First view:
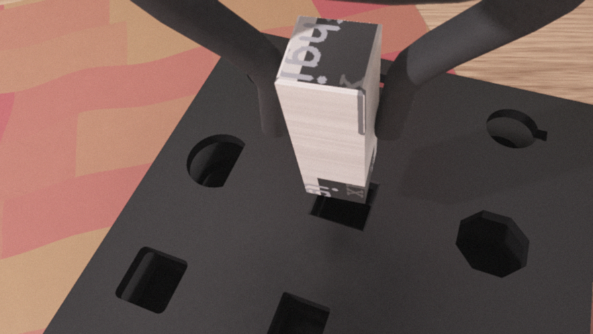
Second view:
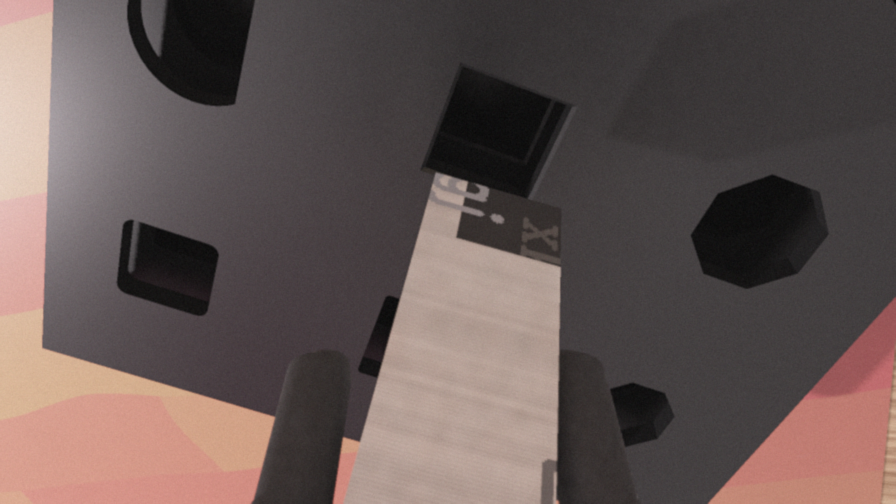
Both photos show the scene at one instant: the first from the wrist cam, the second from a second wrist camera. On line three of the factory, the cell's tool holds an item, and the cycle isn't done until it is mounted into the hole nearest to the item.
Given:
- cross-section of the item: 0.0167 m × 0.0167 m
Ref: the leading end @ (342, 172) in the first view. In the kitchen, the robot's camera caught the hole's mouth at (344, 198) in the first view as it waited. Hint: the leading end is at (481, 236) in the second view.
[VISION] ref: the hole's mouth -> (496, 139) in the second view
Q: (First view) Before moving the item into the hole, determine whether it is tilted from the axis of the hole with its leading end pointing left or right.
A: right
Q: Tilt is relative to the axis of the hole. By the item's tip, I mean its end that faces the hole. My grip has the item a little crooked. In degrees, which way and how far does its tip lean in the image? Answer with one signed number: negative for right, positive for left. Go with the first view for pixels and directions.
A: -4°
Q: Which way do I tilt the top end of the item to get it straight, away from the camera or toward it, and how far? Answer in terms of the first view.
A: Away from the camera, 7 degrees
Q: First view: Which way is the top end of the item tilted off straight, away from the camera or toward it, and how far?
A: Toward the camera, 7 degrees
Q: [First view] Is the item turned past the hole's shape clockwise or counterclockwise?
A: counterclockwise
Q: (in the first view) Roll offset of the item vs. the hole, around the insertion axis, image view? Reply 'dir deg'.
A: ccw 5
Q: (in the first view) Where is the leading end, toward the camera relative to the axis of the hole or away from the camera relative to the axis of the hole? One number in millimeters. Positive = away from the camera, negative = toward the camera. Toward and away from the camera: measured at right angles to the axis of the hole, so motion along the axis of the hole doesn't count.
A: -4
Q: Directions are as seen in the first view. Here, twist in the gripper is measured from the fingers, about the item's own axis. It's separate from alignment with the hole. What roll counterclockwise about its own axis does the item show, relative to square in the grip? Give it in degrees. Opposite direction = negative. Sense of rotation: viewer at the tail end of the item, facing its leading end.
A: -14
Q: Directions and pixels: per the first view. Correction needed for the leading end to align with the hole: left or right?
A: right
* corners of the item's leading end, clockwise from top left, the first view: (322, 144), (373, 153), (362, 201), (309, 191)
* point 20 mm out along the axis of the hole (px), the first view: (346, 165)
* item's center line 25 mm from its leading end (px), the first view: (337, 127)
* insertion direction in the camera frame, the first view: [0.06, 0.54, 0.84]
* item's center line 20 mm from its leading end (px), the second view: (464, 343)
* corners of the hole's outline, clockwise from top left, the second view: (462, 67), (572, 108), (526, 204), (424, 168)
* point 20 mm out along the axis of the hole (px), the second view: (494, 198)
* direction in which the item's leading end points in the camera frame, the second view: [0.14, -0.63, 0.77]
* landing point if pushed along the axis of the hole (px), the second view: (485, 163)
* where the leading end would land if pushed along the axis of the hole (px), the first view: (340, 209)
